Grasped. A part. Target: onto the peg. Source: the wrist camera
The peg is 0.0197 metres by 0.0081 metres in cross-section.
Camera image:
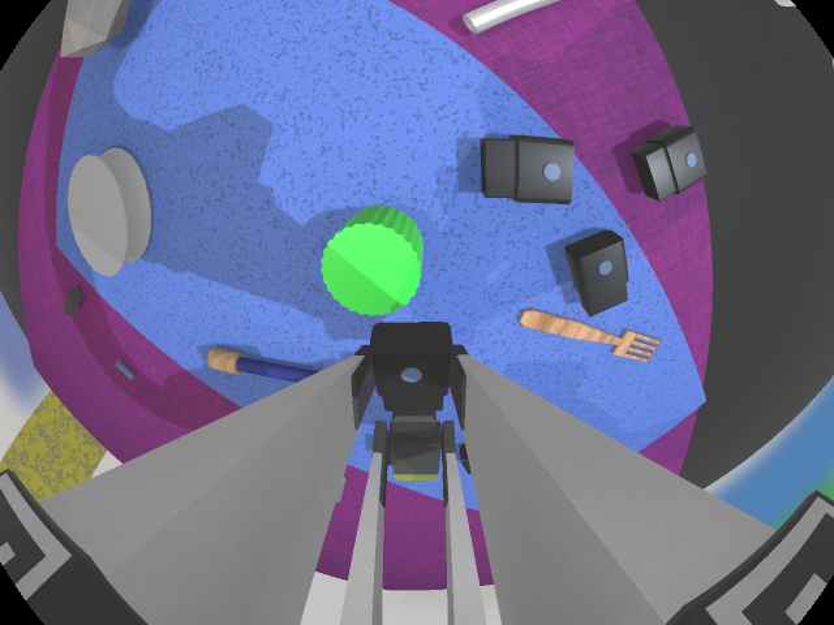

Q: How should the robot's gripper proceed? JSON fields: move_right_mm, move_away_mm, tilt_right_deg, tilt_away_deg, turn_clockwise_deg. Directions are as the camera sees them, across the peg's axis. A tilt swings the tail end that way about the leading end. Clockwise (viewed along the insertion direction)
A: {"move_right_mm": 0.0, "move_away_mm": 0.0, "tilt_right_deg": 0, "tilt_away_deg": 0, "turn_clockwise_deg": 0}
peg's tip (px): (414, 412)
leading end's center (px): (413, 399)
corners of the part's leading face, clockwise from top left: (386, 387), (441, 387), (442, 411), (384, 411)
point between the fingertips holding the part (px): (412, 364)
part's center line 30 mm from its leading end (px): (411, 349)
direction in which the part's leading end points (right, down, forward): [0.01, 0.78, 0.62]
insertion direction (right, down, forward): [0.00, 0.78, 0.62]
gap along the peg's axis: 9.6 mm
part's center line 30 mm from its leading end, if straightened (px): (411, 349)
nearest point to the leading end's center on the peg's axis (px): (413, 399)
